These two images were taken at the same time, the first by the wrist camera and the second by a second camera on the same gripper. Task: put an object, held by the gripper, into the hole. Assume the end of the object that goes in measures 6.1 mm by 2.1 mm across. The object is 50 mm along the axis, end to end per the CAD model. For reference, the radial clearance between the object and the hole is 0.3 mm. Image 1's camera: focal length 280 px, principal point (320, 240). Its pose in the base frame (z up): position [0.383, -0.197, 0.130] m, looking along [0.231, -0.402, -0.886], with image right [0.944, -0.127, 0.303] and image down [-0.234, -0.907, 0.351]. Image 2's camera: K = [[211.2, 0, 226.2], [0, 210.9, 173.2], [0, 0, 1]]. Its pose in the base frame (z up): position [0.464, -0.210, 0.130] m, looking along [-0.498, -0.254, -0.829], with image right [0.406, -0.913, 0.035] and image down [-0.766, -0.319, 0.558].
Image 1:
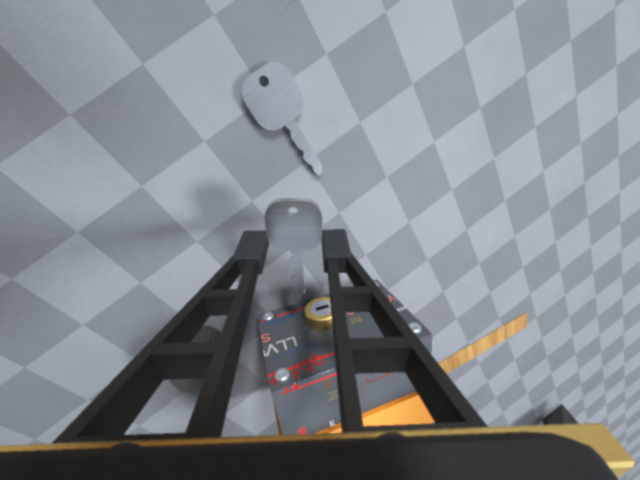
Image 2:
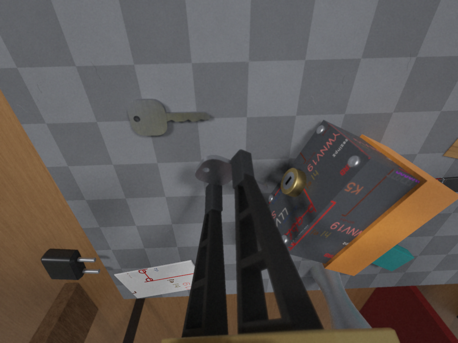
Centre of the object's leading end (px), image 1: (298, 297)
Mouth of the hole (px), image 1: (322, 307)
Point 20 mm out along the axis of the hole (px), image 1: (317, 273)
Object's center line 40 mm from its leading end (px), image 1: (293, 222)
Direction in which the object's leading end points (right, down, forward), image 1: [0.00, 0.86, 0.51]
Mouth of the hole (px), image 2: (288, 180)
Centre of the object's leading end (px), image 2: (266, 188)
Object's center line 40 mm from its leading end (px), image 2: (214, 170)
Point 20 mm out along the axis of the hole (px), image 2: (261, 170)
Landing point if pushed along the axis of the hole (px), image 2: (279, 192)
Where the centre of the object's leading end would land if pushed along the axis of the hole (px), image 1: (301, 314)

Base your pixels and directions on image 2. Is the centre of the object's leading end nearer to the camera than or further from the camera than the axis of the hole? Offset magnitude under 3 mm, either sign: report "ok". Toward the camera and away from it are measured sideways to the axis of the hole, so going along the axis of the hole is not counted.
Further

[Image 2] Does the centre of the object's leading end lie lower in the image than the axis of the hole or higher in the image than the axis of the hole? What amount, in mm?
Lower, 9.6 mm

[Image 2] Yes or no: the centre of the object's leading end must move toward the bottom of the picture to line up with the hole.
No

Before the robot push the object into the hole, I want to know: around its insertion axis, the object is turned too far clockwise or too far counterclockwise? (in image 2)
Too far clockwise

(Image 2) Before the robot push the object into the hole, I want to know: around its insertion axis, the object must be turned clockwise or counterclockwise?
Counterclockwise

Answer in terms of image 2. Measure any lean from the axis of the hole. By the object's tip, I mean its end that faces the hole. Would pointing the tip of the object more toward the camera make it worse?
No

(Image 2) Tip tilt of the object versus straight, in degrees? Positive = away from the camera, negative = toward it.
+10°

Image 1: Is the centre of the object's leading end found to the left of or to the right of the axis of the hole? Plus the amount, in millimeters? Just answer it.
Left, 10.7 mm

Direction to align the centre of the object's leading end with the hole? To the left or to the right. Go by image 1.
Right
